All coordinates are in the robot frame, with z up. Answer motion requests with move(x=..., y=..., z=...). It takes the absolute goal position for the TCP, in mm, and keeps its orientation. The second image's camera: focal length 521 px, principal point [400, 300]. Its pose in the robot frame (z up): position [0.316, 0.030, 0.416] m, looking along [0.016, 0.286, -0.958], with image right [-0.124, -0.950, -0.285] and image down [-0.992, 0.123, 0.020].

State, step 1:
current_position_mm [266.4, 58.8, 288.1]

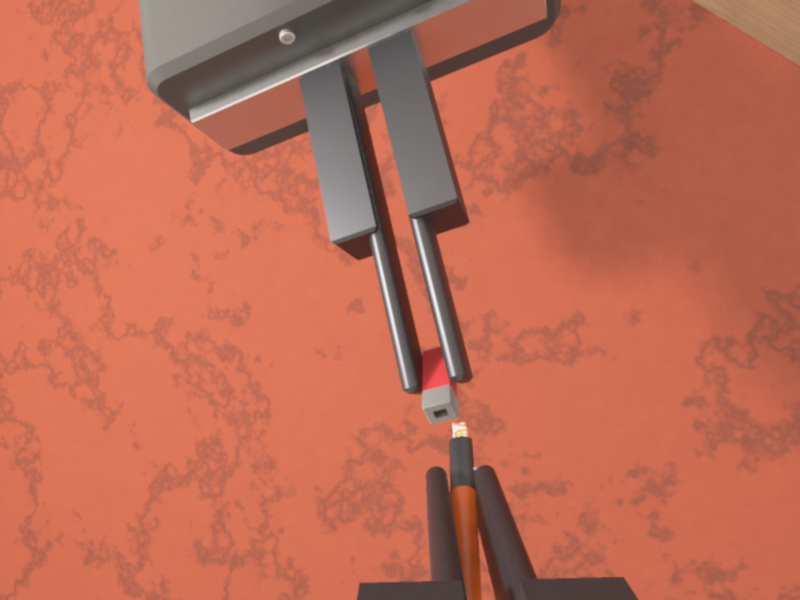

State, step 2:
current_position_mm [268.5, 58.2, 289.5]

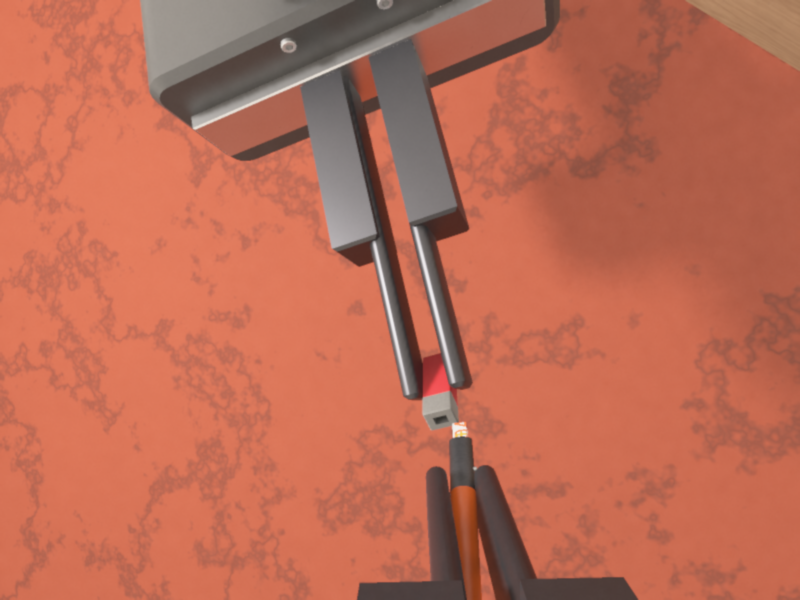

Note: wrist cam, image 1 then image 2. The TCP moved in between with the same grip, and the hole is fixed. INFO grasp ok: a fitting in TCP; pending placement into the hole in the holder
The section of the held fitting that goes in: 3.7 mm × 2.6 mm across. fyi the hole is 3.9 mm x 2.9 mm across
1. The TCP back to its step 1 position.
move(x=266.4, y=58.8, z=288.1)
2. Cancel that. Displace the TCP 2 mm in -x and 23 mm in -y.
move(x=266.5, y=35.2, z=289.5)
